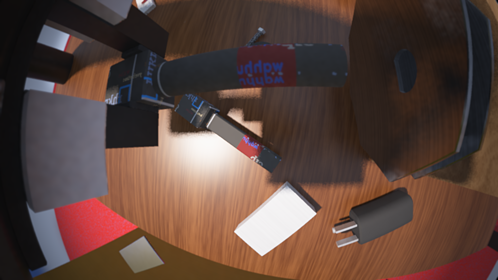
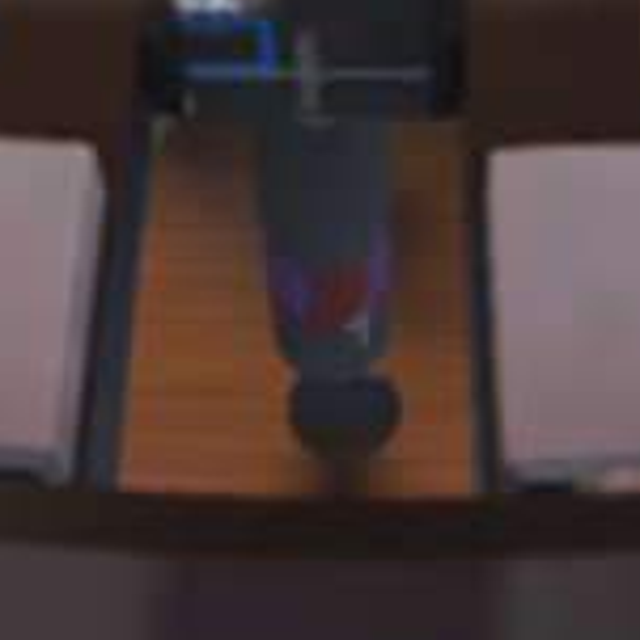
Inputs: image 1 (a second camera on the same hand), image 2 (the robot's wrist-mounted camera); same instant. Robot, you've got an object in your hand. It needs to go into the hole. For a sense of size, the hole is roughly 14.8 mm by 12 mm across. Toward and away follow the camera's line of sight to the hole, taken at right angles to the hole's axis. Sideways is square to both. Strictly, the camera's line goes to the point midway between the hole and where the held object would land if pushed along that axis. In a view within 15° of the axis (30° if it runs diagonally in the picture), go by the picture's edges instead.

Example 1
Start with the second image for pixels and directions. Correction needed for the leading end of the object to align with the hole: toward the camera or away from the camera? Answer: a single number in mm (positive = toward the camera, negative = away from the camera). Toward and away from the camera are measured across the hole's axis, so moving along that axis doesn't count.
0.0
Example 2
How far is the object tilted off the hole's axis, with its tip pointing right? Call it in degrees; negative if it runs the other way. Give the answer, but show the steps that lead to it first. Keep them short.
Tip at (331, 333)
50 mm back along its center line: (316, 96)
If it were straight, that would be at (316, 96)
The difference has a component of 0.2 px left
At about 11.54 px/mm, that's 0.2 / 11.54 = 0.0 mm
Its back end leans asin(0.0 / 50) = 0° that way
=> 0
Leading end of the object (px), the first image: (340, 65)
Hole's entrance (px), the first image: (403, 70)
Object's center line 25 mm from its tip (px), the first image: (256, 66)
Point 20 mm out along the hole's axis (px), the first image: (352, 64)
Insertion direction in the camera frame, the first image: [0.98, 0.00, -0.22]
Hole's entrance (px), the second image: (343, 409)
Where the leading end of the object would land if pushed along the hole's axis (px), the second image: (336, 409)
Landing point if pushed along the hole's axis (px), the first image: (404, 73)
